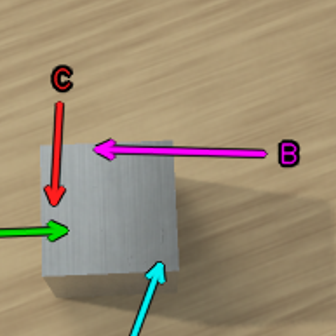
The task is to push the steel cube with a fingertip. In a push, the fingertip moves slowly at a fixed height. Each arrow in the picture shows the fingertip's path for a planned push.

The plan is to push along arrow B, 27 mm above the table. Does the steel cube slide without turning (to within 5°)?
No
